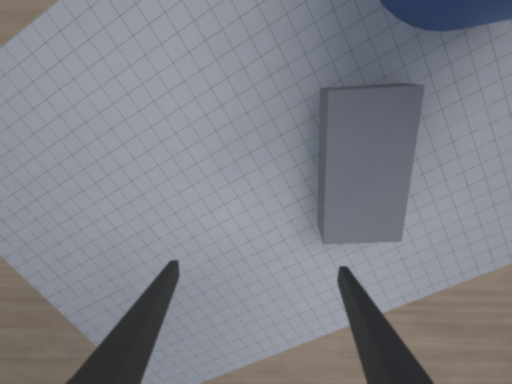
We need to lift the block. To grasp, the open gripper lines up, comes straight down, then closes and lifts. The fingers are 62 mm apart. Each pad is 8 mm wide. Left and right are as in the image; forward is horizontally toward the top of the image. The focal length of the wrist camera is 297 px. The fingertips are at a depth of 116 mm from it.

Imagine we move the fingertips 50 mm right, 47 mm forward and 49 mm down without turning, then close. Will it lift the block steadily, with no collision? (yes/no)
yes

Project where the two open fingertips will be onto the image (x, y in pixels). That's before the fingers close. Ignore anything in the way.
(300, 124) and (430, 127)

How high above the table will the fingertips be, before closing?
11 mm
